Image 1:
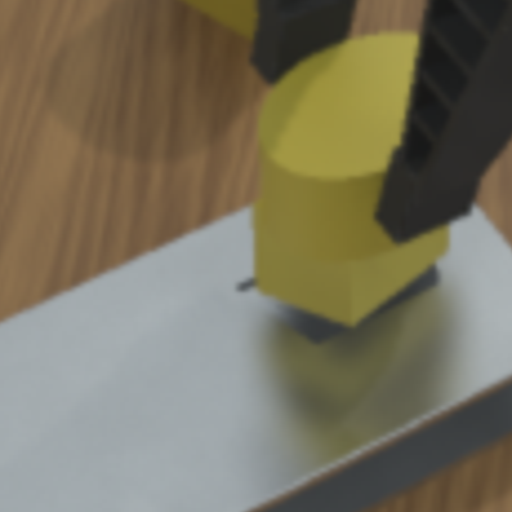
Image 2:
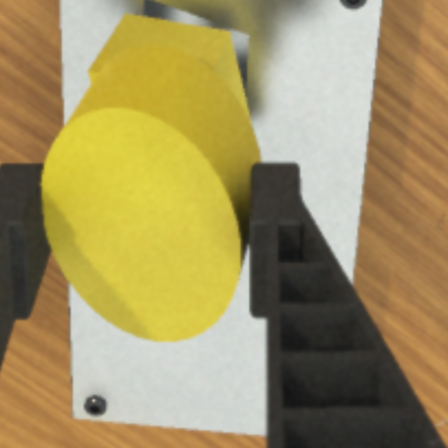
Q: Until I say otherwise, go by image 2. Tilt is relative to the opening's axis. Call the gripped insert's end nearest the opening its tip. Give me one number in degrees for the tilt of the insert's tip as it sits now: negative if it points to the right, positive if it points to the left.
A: -6°
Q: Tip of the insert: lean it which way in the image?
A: Left
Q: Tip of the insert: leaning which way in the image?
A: Right
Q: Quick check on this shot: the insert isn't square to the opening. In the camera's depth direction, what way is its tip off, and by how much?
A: Away from the camera, 3°
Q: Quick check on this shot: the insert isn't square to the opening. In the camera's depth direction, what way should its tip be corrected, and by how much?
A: Toward the camera, 3°
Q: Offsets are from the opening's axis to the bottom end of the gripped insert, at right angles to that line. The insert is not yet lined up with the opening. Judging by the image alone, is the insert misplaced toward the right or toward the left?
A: Toward the right
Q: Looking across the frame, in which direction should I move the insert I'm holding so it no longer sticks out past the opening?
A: To the left.
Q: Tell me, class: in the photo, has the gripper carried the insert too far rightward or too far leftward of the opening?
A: It has carried it too far rightward.
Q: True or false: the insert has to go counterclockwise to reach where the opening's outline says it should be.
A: False.
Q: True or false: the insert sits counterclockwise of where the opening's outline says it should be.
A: True.
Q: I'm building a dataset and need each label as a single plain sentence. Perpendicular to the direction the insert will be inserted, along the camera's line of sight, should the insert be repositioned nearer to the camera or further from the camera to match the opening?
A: It should be repositioned further from the camera.
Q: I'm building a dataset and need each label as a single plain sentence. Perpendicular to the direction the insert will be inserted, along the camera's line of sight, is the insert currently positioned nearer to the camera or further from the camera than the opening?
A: It is positioned nearer to the camera.
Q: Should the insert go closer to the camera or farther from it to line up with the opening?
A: Farther
